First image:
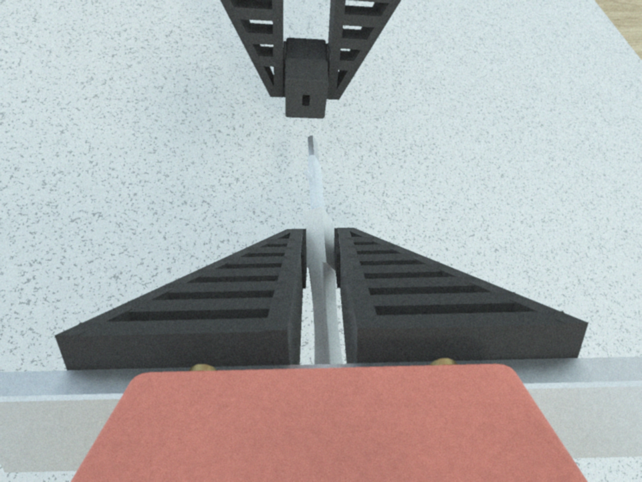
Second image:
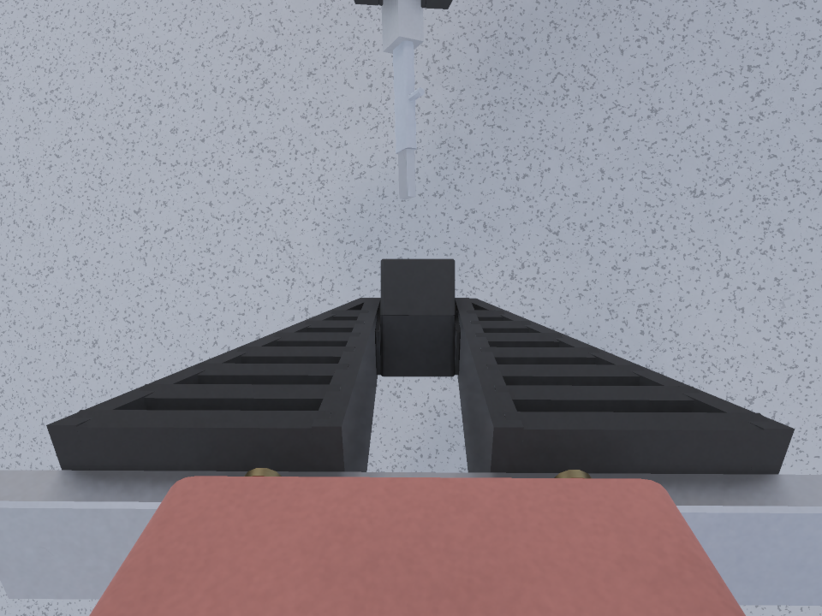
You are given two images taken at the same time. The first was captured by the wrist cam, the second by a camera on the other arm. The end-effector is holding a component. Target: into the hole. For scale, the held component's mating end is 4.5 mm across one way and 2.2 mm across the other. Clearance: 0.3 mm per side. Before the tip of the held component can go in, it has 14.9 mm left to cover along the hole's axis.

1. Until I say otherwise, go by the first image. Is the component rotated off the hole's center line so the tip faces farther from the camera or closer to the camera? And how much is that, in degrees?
farther, 1.4°

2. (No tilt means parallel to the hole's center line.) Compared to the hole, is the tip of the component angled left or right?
Left.

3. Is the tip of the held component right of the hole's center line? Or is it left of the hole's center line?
right

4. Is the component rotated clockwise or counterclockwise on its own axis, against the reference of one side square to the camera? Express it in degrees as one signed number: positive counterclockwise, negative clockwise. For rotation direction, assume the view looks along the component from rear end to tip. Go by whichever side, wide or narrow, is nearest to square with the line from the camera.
21.6

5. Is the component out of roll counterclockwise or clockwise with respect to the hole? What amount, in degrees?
counterclockwise, 28.2°

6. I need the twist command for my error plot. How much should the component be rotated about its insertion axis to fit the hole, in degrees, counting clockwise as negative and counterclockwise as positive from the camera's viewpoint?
-28.2°

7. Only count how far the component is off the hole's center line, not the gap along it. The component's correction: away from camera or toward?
Toward the camera.

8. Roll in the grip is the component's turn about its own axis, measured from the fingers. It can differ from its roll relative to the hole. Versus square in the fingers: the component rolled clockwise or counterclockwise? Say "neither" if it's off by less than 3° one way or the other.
counterclockwise
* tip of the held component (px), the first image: (312, 139)
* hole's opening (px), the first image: (305, 100)
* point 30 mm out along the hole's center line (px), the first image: (307, 161)
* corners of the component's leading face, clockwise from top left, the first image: (307, 136), (312, 134), (317, 142), (312, 144)
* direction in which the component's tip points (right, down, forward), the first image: [-0.07, -0.85, 0.52]
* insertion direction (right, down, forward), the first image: [-0.03, -0.86, 0.50]
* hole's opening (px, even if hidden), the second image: (417, 260)
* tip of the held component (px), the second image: (407, 197)
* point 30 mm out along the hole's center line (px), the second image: (418, 125)
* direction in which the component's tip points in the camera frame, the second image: [0.03, 1.00, 0.07]
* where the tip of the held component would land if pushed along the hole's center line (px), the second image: (407, 261)
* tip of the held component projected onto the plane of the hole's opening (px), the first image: (311, 111)
